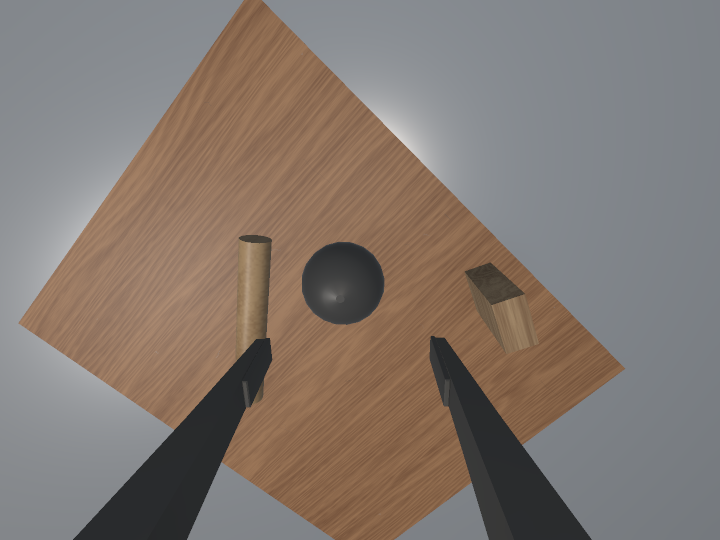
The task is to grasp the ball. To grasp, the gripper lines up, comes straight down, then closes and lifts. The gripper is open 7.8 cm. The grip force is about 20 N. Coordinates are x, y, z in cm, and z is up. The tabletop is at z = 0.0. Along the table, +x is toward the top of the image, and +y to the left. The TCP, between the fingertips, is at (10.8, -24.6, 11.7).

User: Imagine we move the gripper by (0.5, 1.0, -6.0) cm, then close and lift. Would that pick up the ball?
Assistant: No
